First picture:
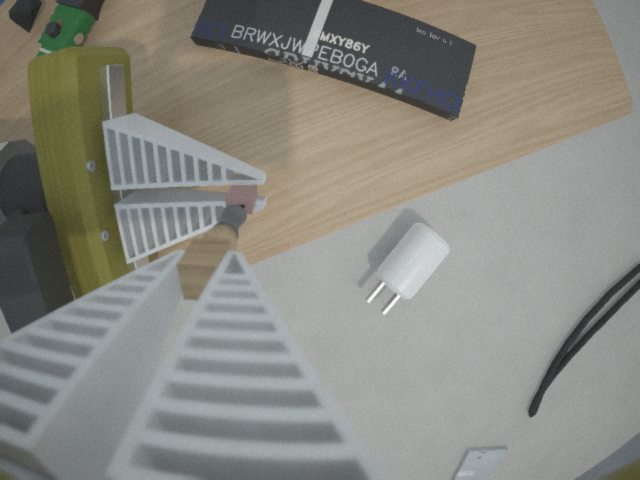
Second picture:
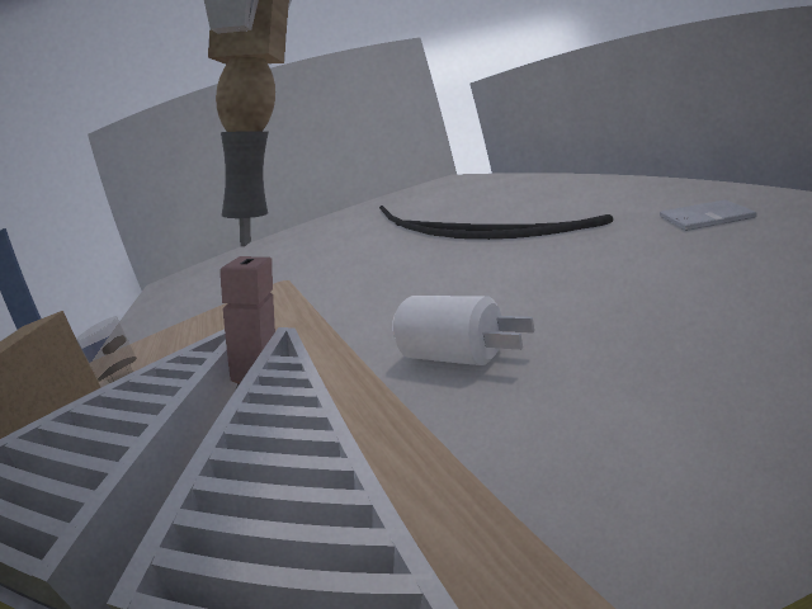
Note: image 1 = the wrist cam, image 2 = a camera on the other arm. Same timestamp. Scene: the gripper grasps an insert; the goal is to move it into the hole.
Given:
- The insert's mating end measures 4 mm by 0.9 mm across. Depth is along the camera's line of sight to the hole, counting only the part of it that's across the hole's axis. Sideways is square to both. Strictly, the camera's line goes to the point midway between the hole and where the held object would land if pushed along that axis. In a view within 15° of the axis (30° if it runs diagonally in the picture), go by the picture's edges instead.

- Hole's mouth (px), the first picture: (238,206)
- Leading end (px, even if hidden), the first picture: (237,209)
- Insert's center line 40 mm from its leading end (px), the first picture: (209,264)
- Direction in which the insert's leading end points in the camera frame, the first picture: [-0.01, -0.46, 0.89]
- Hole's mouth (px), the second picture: (246,261)
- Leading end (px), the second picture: (245,244)
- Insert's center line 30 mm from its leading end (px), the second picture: (246,83)
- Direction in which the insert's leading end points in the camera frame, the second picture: [-0.06, 0.93, 0.36]
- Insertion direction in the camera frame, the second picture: [-0.04, 0.95, 0.30]
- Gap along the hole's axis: 3 mm
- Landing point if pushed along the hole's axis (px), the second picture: (246,261)
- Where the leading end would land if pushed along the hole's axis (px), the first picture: (238,206)
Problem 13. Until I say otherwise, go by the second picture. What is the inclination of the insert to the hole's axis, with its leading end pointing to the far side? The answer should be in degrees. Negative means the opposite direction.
4.3
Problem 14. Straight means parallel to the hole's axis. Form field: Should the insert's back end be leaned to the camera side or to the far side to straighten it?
The back end should be leaned 4.3° to the far side.
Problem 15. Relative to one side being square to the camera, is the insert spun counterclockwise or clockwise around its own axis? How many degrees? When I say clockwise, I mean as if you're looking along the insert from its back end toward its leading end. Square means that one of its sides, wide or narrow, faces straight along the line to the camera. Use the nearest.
Hard to tell from this view: probably between 40.0° clockwise and 10.0° clockwise. A closer look or another angle would help.
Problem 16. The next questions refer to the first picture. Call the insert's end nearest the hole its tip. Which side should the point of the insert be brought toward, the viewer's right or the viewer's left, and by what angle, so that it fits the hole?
The viewer's left, 3.4°
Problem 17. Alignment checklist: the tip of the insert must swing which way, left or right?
left
